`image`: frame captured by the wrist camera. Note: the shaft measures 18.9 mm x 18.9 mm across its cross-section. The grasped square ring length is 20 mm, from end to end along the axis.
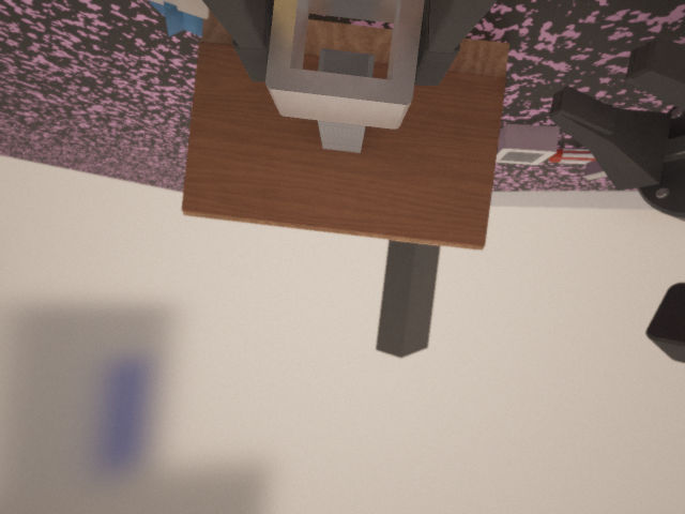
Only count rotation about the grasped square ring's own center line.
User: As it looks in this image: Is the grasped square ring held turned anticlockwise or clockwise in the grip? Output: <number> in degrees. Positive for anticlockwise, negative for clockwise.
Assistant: -5.5

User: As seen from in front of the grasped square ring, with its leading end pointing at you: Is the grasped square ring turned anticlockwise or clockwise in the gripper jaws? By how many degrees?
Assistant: 5.5 degrees anticlockwise
